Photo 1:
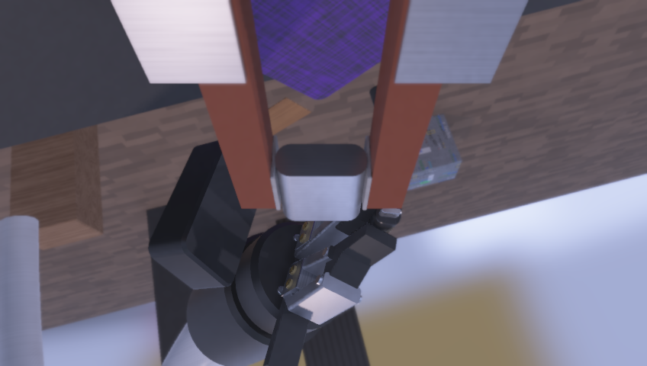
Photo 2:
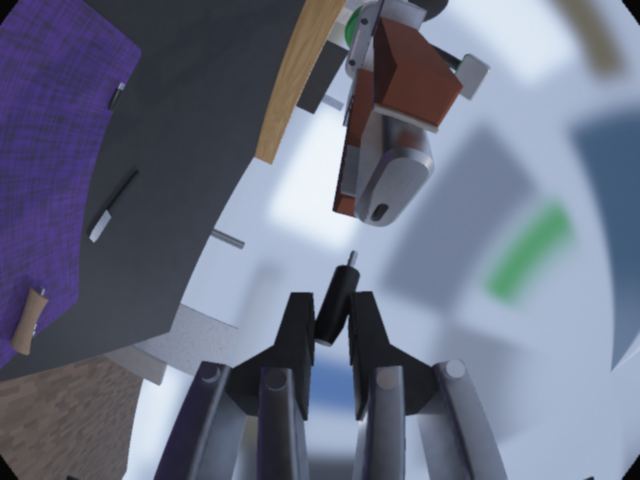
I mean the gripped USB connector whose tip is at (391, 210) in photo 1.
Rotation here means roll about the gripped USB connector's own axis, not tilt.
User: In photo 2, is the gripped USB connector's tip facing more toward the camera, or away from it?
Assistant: away
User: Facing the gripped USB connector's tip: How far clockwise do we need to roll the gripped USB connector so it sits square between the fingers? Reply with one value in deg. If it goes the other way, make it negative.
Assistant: 9
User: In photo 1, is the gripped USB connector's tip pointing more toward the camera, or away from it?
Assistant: toward
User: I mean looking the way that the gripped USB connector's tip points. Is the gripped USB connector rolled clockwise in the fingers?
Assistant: yes
